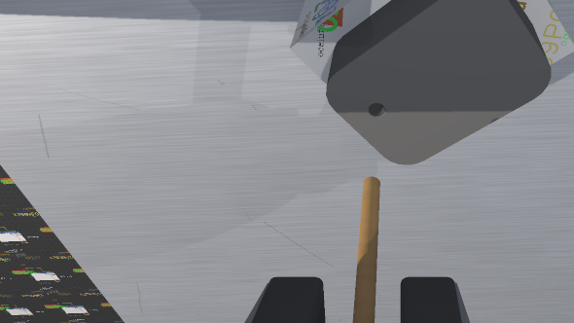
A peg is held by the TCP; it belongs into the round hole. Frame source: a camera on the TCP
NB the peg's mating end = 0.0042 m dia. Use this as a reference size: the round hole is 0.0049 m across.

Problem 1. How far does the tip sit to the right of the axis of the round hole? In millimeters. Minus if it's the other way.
-0.2
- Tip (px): (371, 182)
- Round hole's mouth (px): (376, 110)
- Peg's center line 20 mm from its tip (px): (368, 246)
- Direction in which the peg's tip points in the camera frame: [0.00, -0.66, 0.75]
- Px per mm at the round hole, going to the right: 3.4
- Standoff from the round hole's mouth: 30.8 mm
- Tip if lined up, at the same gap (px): (372, 183)
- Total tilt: 0°
